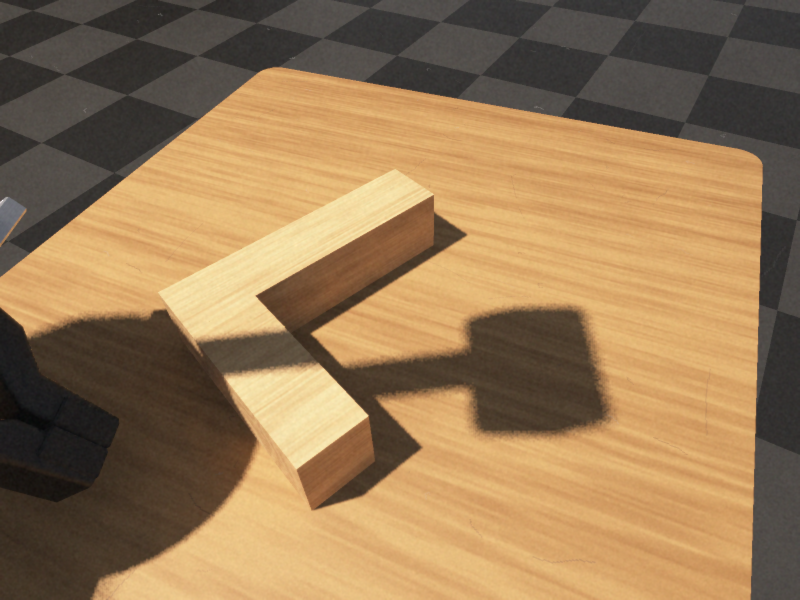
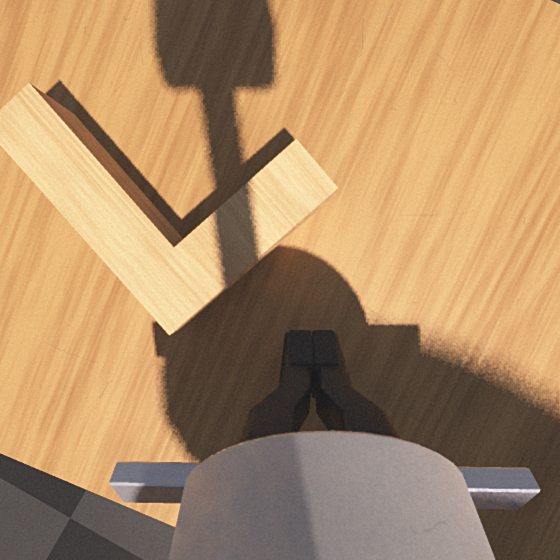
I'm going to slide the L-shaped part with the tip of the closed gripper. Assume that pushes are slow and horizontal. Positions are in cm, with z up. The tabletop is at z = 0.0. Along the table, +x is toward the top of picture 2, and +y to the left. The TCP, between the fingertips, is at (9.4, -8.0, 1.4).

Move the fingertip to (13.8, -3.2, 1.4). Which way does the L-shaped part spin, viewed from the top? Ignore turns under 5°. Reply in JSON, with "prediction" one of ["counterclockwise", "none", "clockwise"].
{"prediction": "none"}

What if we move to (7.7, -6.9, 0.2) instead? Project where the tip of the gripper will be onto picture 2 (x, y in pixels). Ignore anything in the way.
(282, 379)

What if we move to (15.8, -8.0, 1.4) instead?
(311, 184)

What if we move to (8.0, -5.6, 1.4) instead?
(249, 384)

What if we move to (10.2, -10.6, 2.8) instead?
(386, 338)
